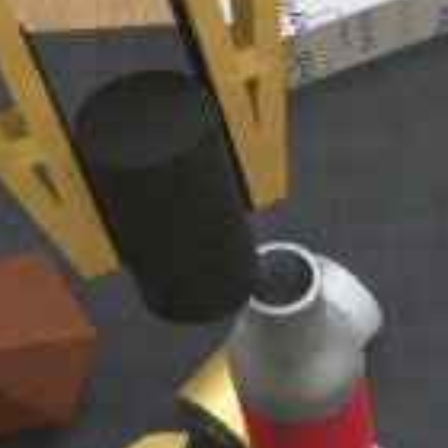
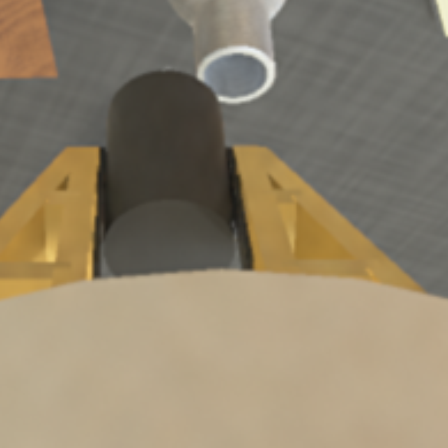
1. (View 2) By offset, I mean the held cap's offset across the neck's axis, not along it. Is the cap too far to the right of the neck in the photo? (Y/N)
N

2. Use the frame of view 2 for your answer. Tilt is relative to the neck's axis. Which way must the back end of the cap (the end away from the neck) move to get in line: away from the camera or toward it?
Away from the camera
